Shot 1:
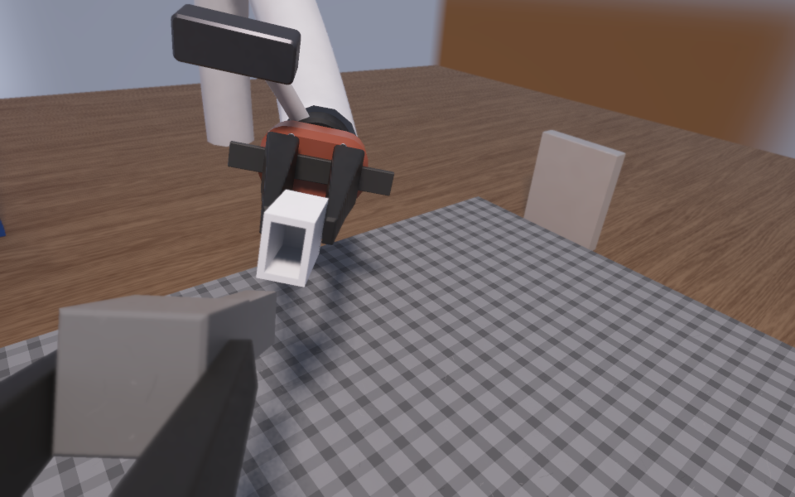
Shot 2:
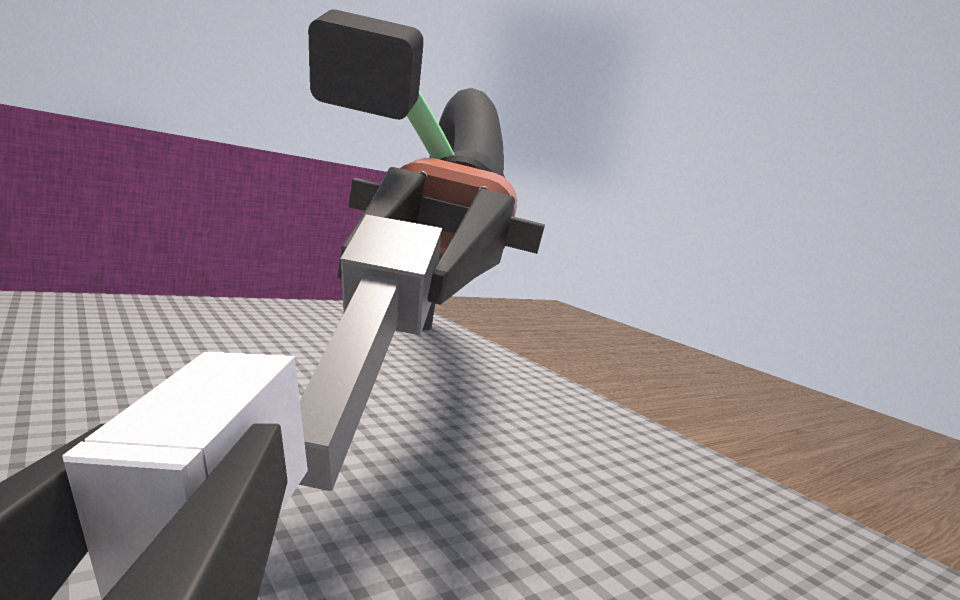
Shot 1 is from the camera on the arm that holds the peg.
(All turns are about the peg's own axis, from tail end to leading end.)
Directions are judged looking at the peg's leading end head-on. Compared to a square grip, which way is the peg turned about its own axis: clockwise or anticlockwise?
Anticlockwise
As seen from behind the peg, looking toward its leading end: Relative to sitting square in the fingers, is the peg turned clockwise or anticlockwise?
Clockwise
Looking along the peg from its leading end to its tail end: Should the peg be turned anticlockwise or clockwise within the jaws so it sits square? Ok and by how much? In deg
3° clockwise
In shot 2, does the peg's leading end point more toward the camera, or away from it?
Toward
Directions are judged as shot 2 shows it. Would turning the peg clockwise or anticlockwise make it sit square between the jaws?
Clockwise
